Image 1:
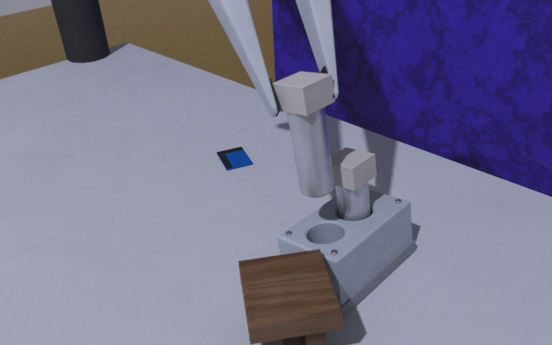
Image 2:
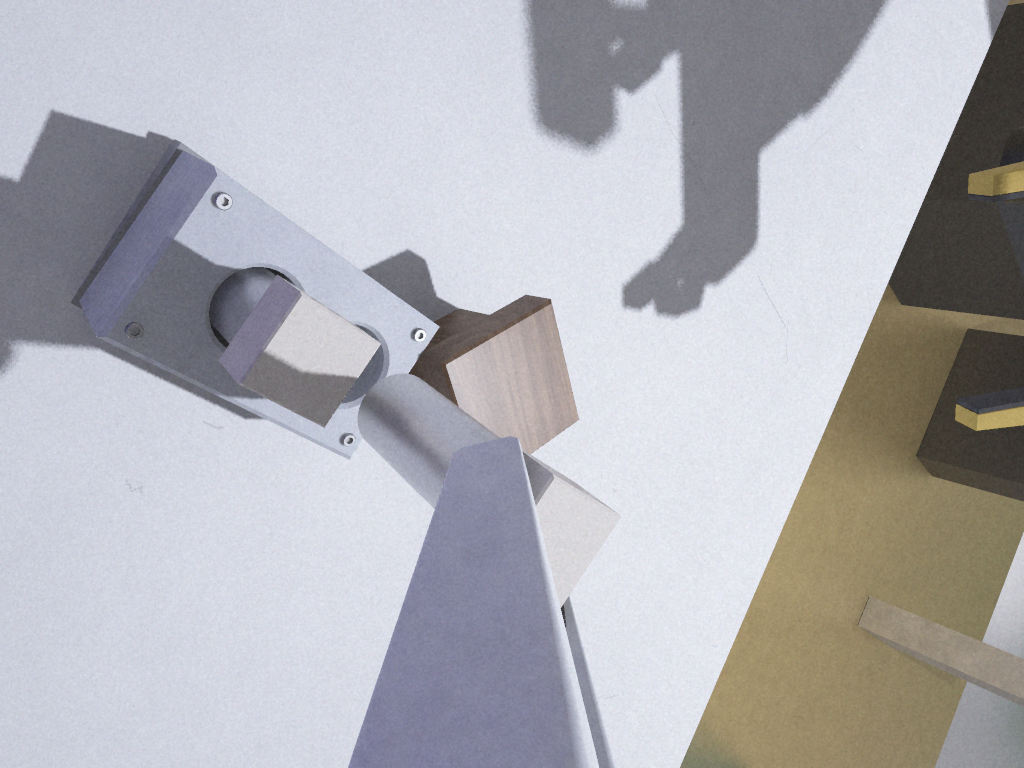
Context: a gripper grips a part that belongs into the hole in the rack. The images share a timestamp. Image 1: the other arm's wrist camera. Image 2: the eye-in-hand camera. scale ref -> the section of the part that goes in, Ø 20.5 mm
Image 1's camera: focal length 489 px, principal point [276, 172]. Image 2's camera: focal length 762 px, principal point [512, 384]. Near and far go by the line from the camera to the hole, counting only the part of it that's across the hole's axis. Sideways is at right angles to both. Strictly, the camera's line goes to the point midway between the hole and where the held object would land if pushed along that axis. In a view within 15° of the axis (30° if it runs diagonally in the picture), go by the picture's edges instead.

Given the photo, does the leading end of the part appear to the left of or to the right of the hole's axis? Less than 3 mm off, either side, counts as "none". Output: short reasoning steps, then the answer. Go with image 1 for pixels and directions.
Tip at [317, 190], hole at [325, 231]
Gap along the axis ≈ 28.9 mm
Pushed straight in, it lands at [323, 231]
Its miss has a component of 2.2 px to the left
Scale that way ≈ 1.64 px/mm
Offset = 2.2 / 1.64 = 1.3 mm
Final answer: none

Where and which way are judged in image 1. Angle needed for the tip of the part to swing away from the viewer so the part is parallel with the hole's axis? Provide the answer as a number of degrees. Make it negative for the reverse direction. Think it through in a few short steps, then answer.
Tip at [317, 190]
50 mm back along its center line: [305, 110]
If it were straight, that would be at [306, 110]
The difference has a component of 0.1 px away from the viewer
At about 0.6 px/mm, that's 0.1 / 0.6 = 0.2 mm
Its back end leans asin(0.2 / 50) = 0° that way
Final answer: 0
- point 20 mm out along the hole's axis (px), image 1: [321, 203]
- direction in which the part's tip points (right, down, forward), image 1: [0.16, 0.89, 0.43]
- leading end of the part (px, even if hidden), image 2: [392, 409]
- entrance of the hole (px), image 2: [346, 365]
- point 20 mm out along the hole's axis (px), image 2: [377, 391]
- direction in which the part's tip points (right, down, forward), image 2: [-0.56, -0.35, 0.75]
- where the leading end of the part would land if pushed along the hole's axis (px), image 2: [346, 370]
